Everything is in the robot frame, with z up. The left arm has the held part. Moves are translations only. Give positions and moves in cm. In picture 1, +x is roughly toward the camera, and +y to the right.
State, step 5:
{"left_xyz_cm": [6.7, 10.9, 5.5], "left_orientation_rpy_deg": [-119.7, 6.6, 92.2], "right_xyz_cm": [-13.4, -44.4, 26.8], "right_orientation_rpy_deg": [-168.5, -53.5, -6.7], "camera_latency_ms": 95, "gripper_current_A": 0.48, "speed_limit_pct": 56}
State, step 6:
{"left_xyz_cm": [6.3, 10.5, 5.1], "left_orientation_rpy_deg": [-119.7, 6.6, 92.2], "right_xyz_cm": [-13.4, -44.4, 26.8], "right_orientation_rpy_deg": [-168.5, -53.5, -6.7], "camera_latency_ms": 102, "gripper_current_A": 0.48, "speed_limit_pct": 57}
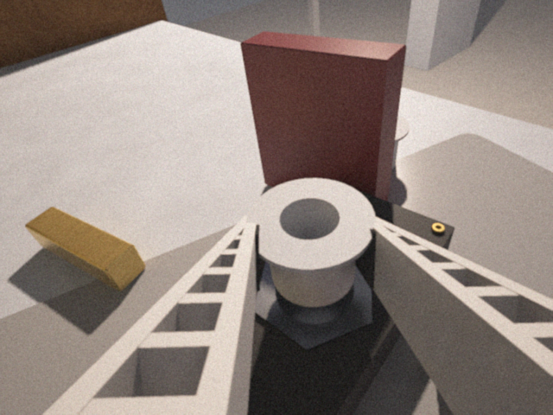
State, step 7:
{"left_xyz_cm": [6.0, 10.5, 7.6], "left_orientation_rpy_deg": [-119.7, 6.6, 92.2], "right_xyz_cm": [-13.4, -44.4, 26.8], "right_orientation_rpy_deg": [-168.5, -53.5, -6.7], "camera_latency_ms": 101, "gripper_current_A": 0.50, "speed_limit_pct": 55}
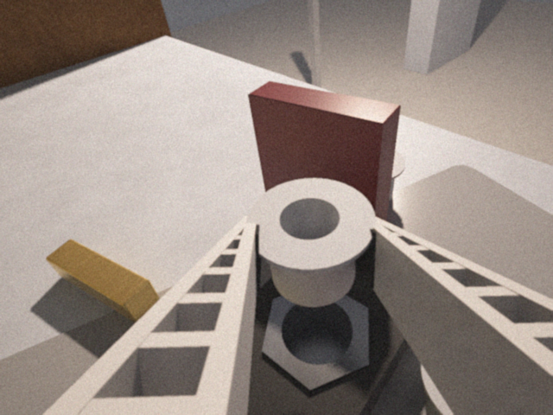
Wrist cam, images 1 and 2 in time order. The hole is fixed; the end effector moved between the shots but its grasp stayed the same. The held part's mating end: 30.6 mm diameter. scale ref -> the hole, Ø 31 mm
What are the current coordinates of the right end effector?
[-13.4, -44.4, 26.8]
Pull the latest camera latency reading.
101 ms
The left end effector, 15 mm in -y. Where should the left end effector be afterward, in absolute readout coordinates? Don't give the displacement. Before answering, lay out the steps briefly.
Now at [6.0, 10.5, 7.6]
Move by [0.0, -1.5, 0.0]
x: 6.0 + 0.0 = 6.0
y: 10.5 - 1.5 = 9.0
z: 7.6 + 0.0 = 7.6
Final answer: [6.0, 9.0, 7.6]
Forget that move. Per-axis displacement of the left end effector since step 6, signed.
[-0.3, 0.0, 2.5]
